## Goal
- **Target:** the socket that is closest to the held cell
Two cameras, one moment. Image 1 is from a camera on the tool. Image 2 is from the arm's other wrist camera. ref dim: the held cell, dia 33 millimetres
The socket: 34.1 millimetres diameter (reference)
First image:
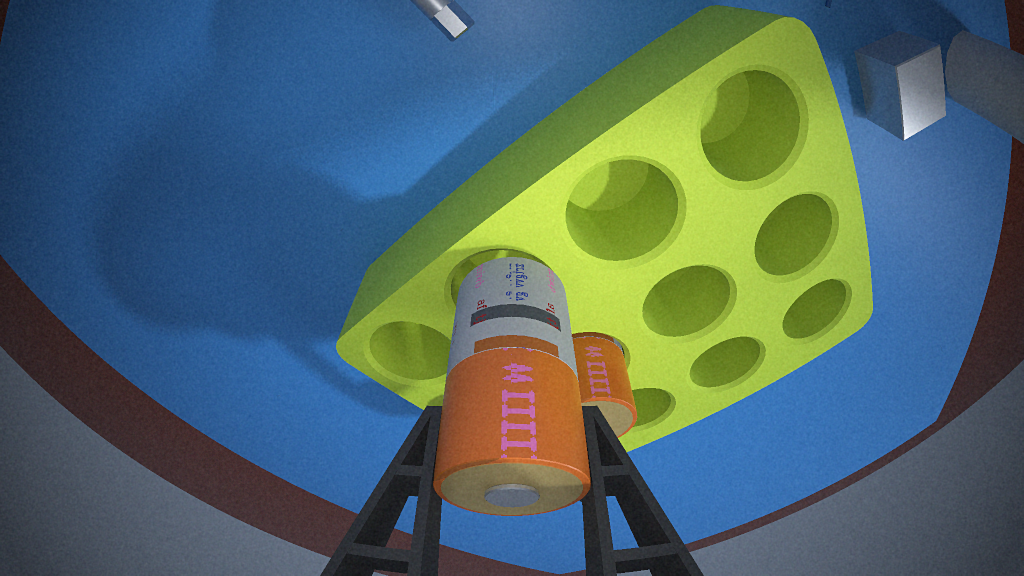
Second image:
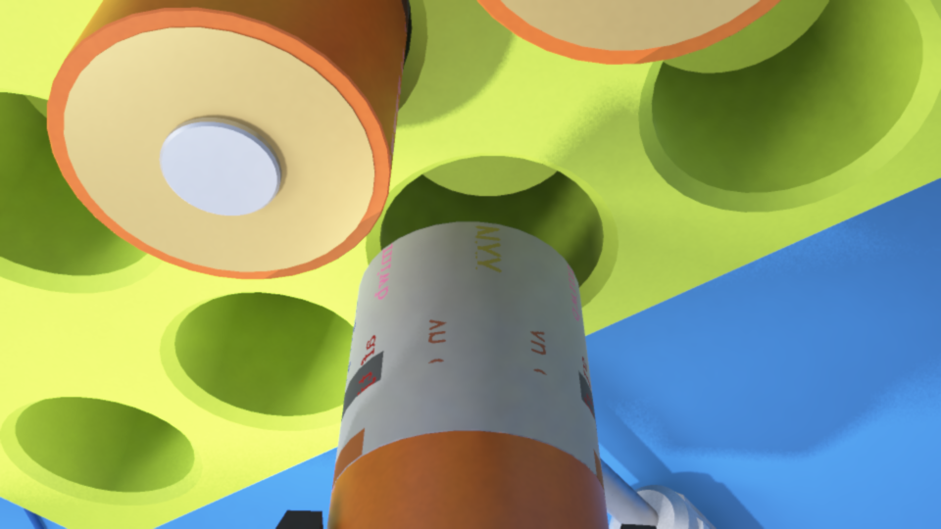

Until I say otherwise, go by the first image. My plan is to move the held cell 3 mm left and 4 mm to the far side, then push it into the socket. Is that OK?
Yes. It's already straight, so go ahead.
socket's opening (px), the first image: (502, 297)
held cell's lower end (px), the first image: (511, 300)
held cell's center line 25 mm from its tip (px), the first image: (511, 363)
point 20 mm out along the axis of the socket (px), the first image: (501, 342)
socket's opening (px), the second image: (491, 254)
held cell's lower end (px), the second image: (469, 302)
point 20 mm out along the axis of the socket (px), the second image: (494, 356)
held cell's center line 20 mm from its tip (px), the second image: (468, 412)
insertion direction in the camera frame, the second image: [0.00, -0.70, 0.72]
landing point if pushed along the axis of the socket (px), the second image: (469, 272)
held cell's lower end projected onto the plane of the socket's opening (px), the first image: (511, 287)
